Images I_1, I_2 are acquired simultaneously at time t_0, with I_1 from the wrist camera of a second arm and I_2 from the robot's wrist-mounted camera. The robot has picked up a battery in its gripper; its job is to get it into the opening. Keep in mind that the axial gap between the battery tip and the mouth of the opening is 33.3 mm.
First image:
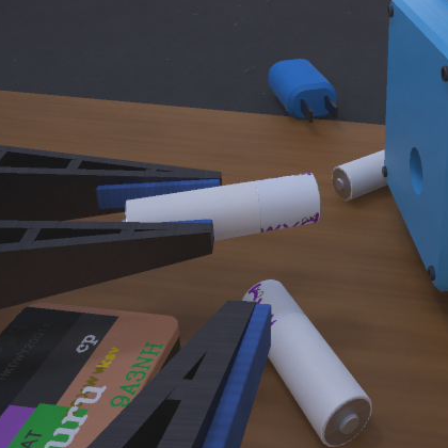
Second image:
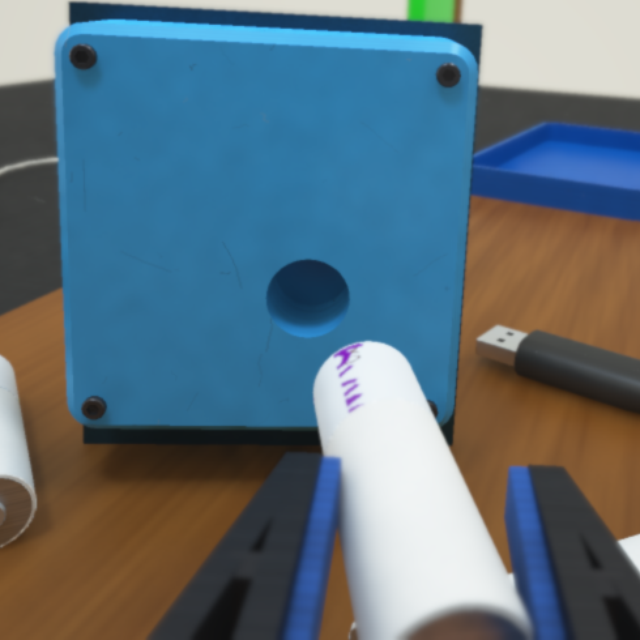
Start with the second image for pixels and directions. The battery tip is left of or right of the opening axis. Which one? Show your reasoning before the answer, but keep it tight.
Tip at [364, 388], opening at [308, 298]
Gap along the axis ≈ 33.3 mm
Pushed straight in, it lands at [362, 299]
Its miss has a component of 54.1 px right
Scale that way ≈ 5.56 px/mm
Offset = 54.1 / 5.56 = 9.7 mm
So: right

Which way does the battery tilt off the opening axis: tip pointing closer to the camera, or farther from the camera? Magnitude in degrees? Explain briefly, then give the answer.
Tip at [364, 388]
30 mm back along its center line: [407, 523]
If it were straight, that would be at [366, 528]
The difference has a component of 4.5 px closer to the camera
At about 8.53 px/mm, that's 4.5 / 8.53 = 0.5 mm
Its rear end leans asin(0.5 / 30) = 1° that way, so its tip points farther from the camera
So: farther, 1°
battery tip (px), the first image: [314, 197]
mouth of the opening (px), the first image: [416, 170]
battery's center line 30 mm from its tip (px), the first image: [207, 215]
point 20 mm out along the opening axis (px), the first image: [353, 176]
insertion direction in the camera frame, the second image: [-0.08, -0.21, 0.97]
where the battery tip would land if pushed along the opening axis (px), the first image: [424, 186]

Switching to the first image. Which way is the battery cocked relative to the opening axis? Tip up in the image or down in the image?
up

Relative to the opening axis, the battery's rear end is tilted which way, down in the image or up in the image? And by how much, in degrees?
down, 4°
